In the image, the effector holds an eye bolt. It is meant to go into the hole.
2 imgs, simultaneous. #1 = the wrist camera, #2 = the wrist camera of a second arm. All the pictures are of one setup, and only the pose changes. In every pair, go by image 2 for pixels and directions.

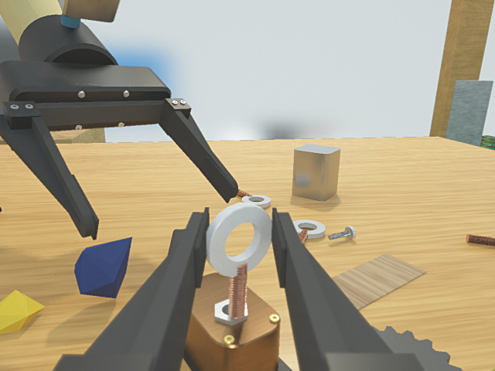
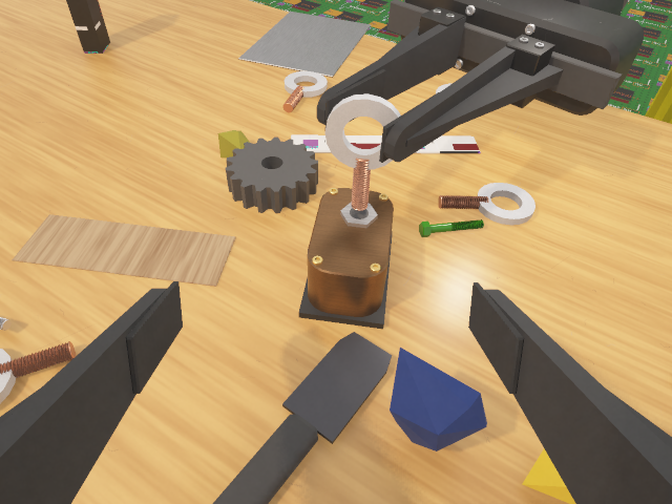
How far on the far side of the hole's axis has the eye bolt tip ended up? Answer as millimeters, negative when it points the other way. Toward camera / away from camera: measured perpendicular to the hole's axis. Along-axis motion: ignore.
+4.5
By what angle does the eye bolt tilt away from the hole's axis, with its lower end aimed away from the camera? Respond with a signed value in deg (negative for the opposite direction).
-2
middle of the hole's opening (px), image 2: x=359, y=212
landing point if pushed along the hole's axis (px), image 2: x=359, y=206

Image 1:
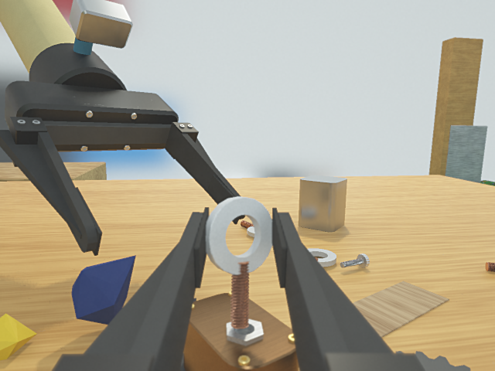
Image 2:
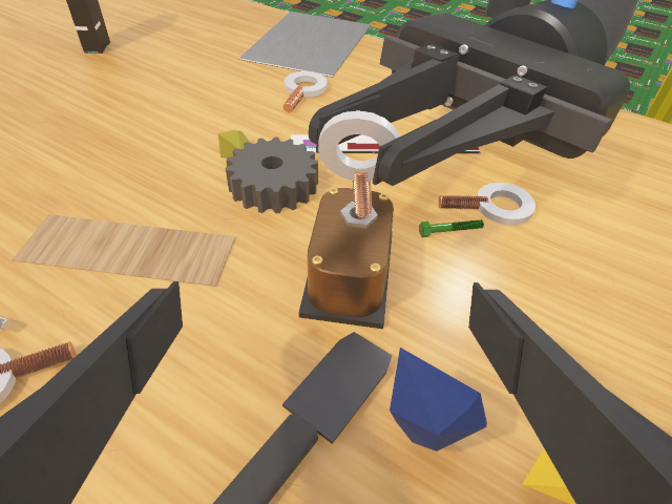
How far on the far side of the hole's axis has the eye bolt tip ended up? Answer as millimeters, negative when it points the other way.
-0.8
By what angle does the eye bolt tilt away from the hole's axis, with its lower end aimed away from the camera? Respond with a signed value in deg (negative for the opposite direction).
+8
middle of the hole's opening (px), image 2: x=359, y=212
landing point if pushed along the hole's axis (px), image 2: x=363, y=214

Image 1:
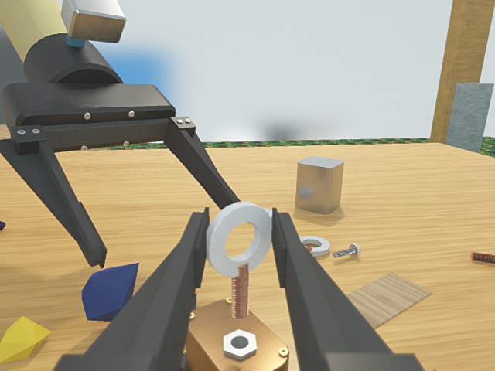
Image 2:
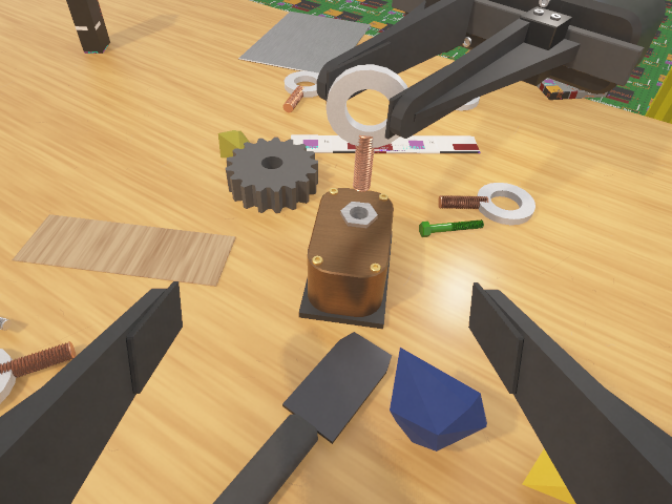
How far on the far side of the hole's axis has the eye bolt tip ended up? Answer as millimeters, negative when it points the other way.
0.0
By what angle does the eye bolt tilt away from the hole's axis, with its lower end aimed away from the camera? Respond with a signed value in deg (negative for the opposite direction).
0
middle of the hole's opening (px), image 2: x=359, y=212
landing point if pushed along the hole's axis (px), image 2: x=359, y=212

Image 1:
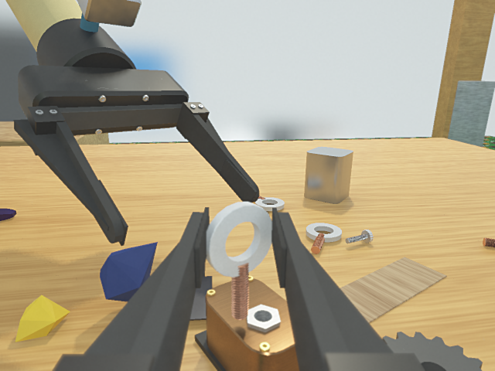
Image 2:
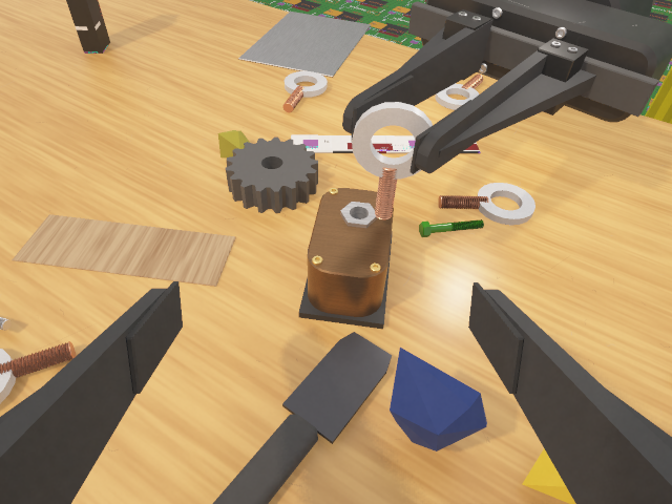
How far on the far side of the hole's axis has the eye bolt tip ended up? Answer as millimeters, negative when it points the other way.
-3.3
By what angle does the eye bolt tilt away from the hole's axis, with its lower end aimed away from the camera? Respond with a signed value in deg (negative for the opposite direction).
0
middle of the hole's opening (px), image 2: x=359, y=212
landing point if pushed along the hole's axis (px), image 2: x=382, y=220

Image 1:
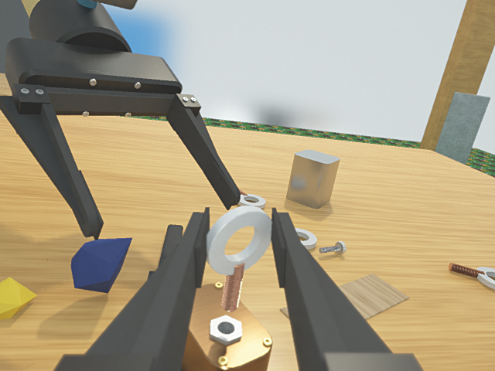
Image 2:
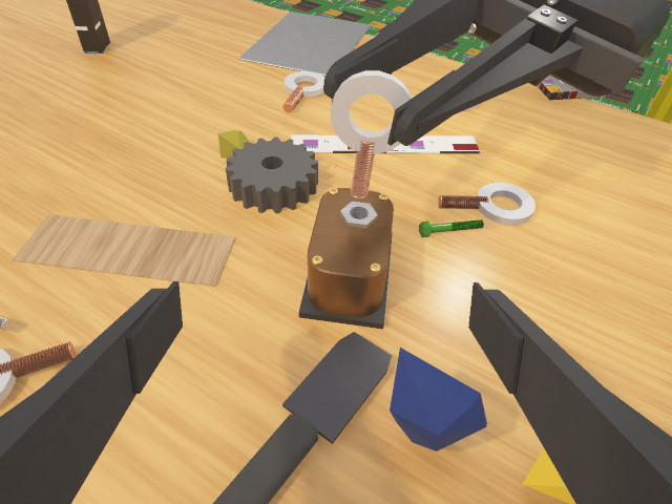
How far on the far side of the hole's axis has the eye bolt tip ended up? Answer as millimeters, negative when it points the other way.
-1.0
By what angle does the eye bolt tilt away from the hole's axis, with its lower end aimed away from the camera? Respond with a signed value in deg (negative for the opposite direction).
-5
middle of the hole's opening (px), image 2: x=359, y=212
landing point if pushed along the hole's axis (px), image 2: x=357, y=214

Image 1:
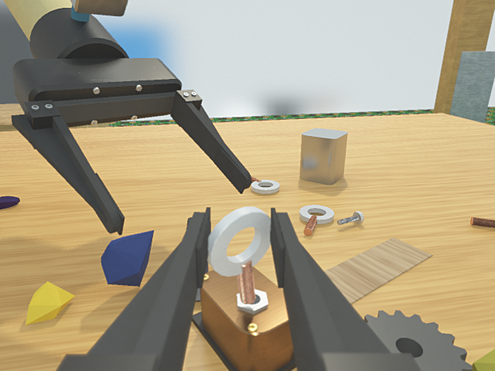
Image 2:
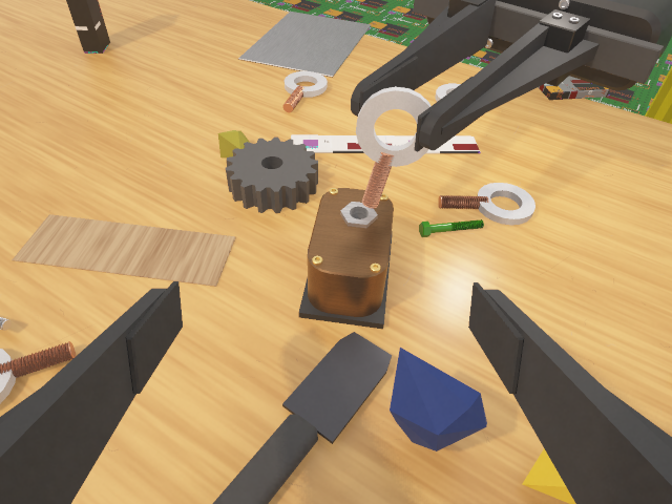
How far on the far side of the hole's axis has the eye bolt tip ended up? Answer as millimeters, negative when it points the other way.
+2.4
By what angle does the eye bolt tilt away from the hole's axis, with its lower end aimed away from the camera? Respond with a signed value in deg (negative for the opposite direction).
-8
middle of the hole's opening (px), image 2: x=359, y=212
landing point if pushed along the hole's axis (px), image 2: x=369, y=210
